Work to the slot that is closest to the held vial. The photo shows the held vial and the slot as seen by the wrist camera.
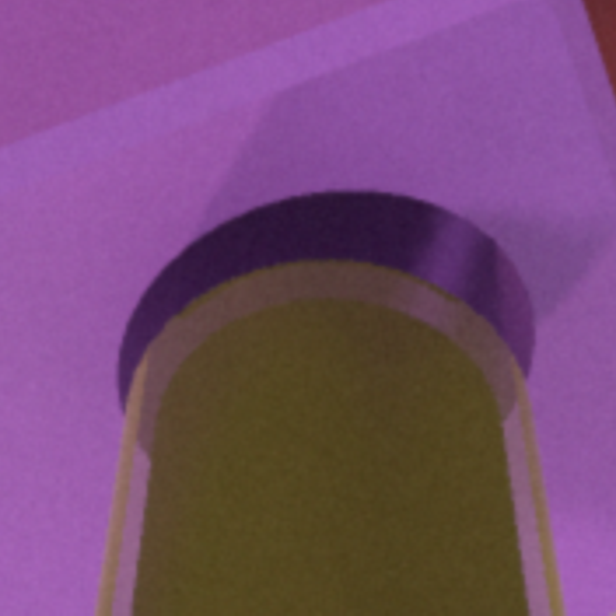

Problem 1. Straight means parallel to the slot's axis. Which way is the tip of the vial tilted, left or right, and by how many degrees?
Right, 7.6 degrees
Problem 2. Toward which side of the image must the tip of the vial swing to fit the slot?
Left
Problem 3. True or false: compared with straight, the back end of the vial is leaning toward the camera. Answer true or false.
true
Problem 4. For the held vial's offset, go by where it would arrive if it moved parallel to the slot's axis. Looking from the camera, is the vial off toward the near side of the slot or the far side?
Near side
